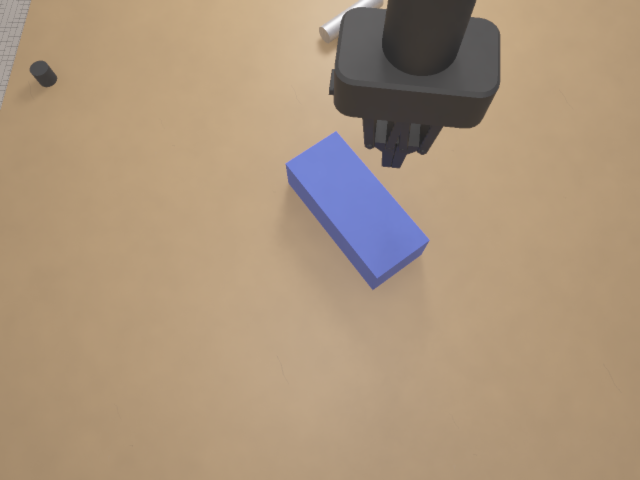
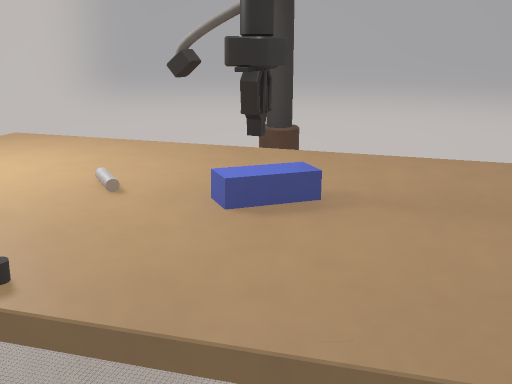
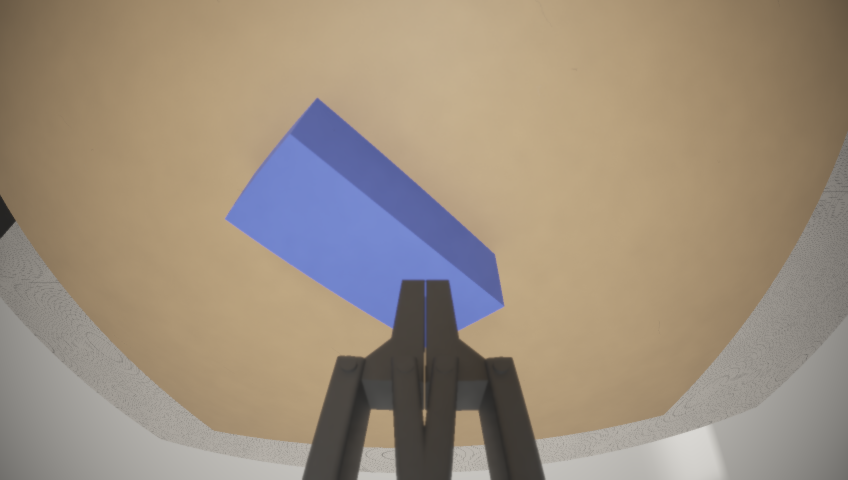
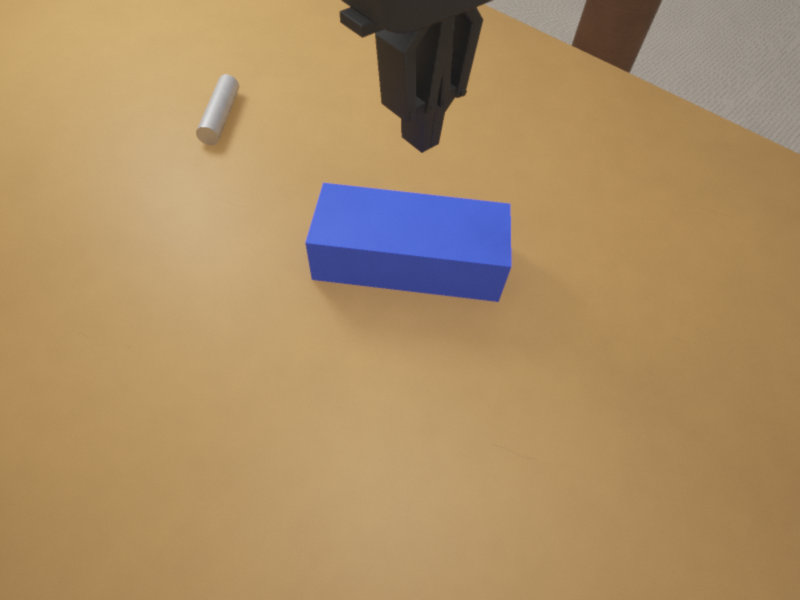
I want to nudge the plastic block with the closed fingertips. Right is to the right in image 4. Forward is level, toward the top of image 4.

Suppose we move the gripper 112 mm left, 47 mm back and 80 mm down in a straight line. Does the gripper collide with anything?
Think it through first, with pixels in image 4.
Path of the gripper's tip: (420, 140) to (260, 267)
Height above the table: 81 mm to 1 mm
After 73 mm, a finger hits the plastic block at (343, 217).
Answer: Yes.
